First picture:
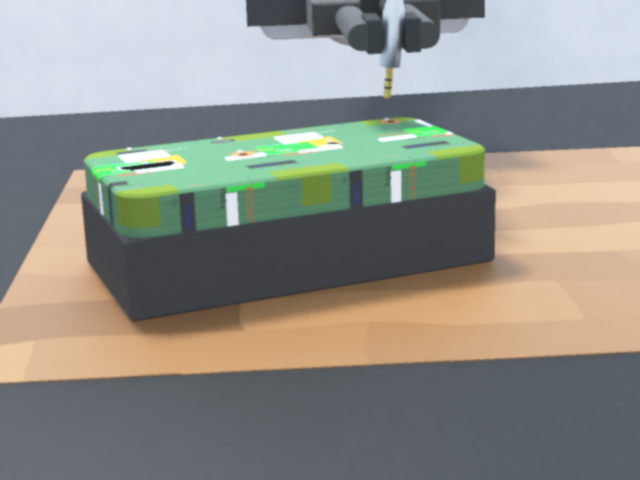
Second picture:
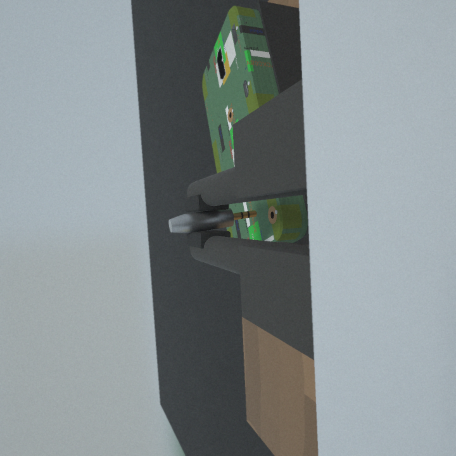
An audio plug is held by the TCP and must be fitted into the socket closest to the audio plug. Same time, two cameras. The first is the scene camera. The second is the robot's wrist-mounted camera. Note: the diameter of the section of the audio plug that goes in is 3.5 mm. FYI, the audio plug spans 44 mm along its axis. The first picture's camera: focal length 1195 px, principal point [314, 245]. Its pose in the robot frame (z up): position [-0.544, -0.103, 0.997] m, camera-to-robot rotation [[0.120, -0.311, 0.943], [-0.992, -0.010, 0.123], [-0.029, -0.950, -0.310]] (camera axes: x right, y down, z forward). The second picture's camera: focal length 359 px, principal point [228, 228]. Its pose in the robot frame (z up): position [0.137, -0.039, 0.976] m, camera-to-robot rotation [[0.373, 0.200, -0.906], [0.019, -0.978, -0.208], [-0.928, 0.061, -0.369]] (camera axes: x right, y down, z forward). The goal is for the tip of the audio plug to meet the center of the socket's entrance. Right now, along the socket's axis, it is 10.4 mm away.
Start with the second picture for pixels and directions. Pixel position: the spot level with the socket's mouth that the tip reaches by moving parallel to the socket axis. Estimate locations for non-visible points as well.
[273, 212]

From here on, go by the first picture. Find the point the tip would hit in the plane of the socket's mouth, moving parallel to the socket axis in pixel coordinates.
[387, 120]

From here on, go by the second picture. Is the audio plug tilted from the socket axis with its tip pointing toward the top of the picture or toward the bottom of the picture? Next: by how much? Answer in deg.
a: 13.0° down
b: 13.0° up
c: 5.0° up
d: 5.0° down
c

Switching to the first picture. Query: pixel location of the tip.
[387, 97]

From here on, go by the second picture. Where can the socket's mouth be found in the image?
[272, 215]

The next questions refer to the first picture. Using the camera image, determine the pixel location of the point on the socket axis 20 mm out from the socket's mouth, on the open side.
[390, 76]

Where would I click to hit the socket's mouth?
[390, 121]

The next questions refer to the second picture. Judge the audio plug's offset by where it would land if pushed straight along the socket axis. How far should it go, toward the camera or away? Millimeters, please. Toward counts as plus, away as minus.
-1.7 mm

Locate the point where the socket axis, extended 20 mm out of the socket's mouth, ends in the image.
[237, 216]

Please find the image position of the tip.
[255, 213]

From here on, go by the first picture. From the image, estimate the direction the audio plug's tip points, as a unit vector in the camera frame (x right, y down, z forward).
[-0.06, 0.94, 0.32]

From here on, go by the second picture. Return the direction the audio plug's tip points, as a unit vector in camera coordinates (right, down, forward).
[0.93, -0.15, 0.34]

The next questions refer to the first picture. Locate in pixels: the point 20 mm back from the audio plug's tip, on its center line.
[390, 52]

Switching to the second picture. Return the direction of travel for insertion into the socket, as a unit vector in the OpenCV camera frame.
[0.93, -0.06, 0.37]

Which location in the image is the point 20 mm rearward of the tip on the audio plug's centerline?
[219, 218]
